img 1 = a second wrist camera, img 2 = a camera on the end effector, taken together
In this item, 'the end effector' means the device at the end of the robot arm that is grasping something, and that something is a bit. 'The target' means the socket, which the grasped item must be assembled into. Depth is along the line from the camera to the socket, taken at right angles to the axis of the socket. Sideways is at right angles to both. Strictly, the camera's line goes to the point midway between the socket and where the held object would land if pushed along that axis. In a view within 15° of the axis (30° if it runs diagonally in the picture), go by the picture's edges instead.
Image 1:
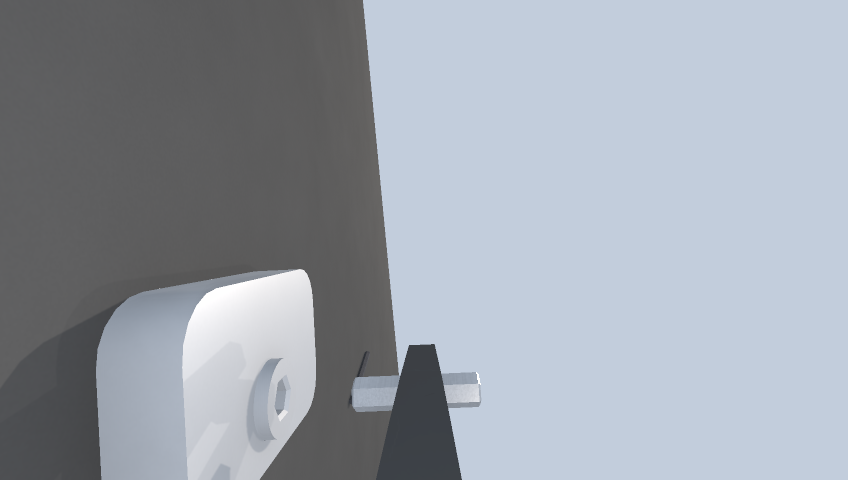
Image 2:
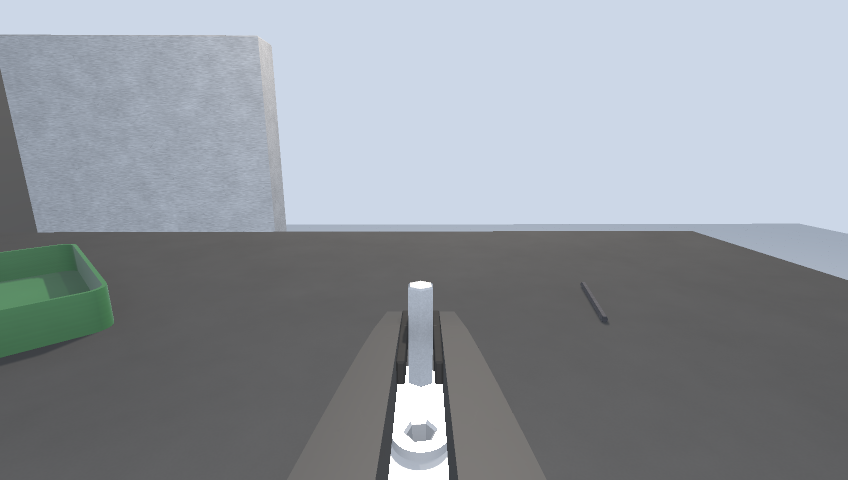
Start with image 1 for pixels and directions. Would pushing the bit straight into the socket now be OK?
Not yet. Roll the bit 21° clockwise, as seen from its rear end. Then push it straight in.
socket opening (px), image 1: (283, 397)
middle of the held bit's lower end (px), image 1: (354, 394)
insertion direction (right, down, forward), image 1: [-1.00, 0.05, 0.02]
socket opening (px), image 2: (420, 430)
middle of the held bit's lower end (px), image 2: (420, 380)
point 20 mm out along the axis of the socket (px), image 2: (420, 376)
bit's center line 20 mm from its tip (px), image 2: (420, 322)
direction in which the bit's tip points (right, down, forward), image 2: [0.00, 0.97, 0.23]
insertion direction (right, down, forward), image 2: [0.00, 0.97, 0.23]
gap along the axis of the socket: 18.6 mm
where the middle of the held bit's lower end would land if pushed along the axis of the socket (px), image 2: (420, 430)
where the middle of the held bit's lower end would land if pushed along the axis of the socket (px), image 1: (283, 397)
